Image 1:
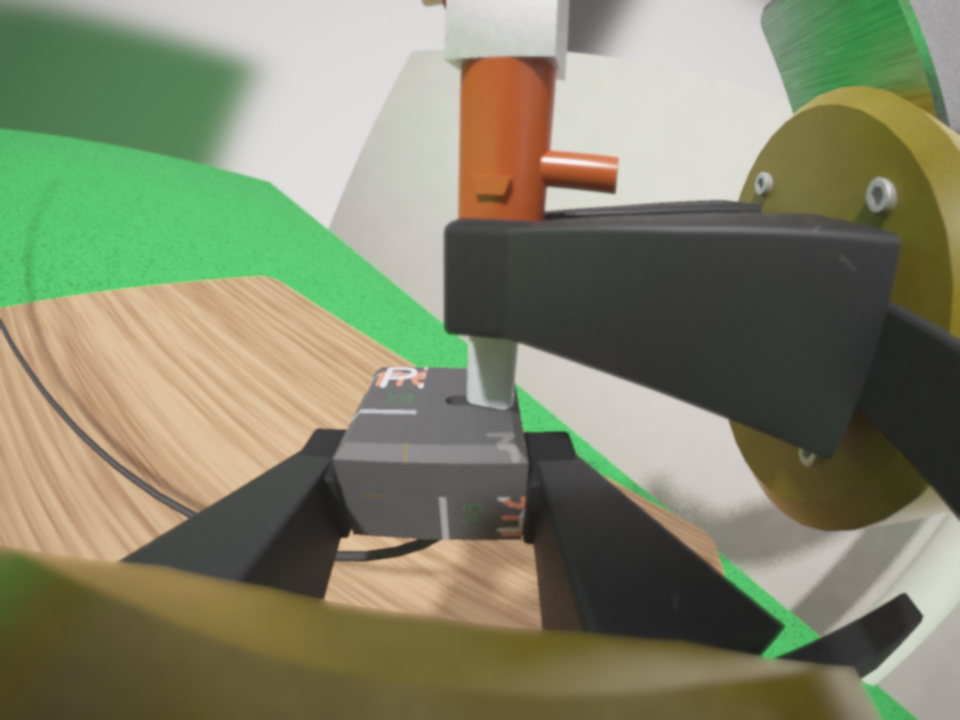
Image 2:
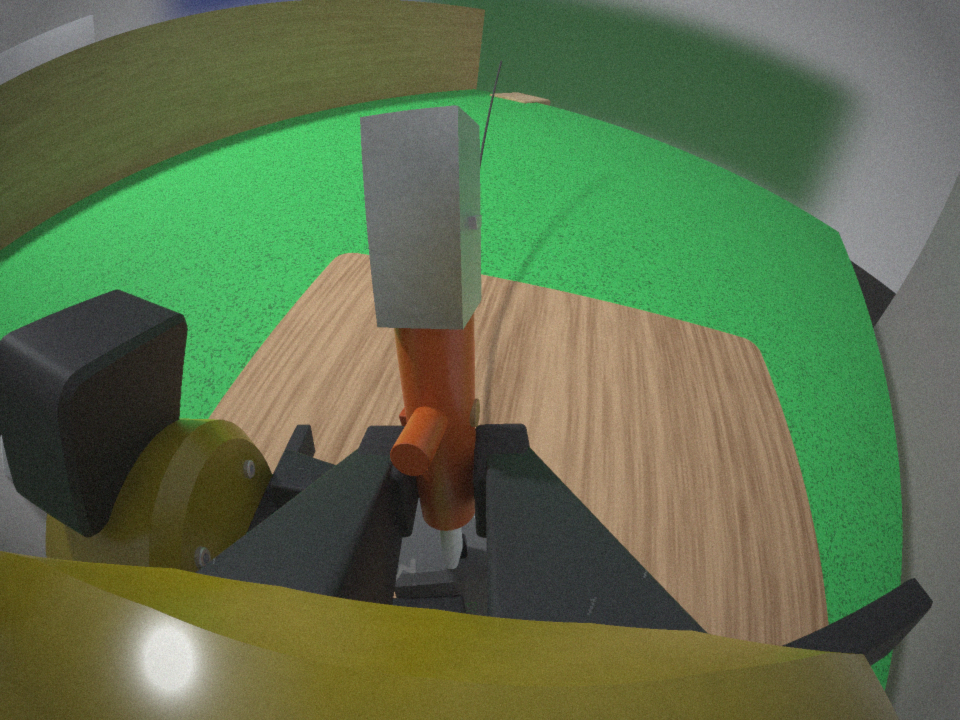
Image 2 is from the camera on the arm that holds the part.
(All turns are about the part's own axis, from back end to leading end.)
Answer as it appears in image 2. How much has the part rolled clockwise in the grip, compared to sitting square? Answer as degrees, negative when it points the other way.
9
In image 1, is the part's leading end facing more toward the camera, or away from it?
away
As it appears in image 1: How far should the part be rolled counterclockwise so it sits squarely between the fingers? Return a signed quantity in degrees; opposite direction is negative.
9
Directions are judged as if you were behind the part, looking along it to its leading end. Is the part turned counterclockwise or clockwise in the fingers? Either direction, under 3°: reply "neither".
clockwise
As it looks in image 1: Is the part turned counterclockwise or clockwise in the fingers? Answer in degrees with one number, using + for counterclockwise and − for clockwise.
-9
